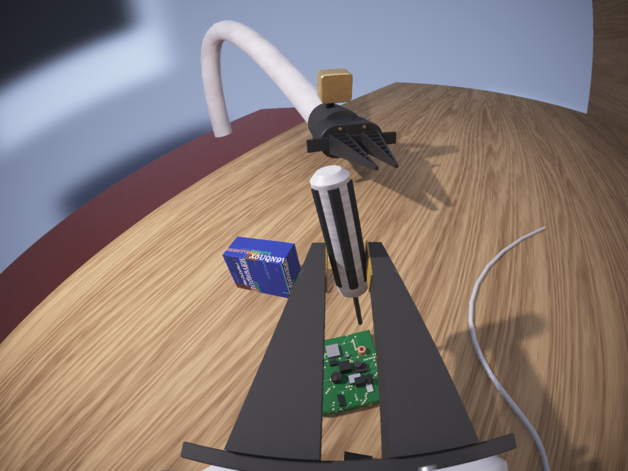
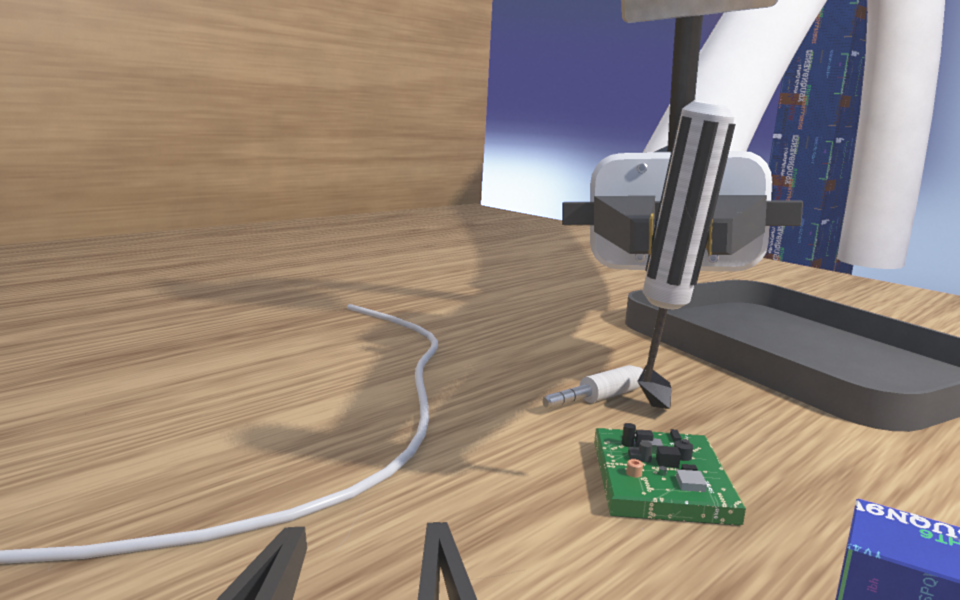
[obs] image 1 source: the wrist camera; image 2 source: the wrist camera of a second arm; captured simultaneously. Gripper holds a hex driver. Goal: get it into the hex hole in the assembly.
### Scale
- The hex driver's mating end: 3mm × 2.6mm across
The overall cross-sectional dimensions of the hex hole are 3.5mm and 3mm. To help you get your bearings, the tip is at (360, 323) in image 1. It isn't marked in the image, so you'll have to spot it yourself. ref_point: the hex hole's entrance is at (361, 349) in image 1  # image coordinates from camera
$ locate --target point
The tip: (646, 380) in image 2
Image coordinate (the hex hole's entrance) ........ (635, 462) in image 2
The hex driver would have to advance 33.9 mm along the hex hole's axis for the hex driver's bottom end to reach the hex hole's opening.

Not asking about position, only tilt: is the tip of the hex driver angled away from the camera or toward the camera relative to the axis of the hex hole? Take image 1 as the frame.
toward
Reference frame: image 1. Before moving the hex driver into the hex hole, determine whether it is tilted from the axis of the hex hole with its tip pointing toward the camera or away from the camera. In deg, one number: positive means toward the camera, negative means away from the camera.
+3
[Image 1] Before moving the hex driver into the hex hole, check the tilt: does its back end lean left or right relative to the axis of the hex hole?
left
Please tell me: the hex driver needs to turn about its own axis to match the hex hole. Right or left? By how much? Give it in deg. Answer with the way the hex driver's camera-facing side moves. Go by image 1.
Hard to tell from this view: probably between 19 degrees left and 45 degrees right. I'd look again from closer, or from another side.
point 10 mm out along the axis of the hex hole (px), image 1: (361, 342)
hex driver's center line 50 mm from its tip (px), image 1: (348, 264)
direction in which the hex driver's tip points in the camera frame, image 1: [0.23, 0.81, 0.54]
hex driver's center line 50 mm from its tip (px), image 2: (676, 252)
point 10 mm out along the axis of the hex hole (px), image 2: (638, 438)
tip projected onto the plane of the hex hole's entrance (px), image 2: (636, 462)
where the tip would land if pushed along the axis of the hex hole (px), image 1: (361, 349)
